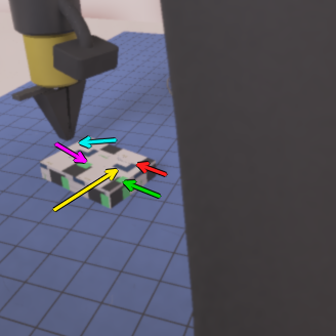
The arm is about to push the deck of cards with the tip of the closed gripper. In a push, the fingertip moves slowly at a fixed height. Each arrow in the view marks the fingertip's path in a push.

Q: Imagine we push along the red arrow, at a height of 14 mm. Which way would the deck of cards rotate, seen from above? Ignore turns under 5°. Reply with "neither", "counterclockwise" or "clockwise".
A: counterclockwise
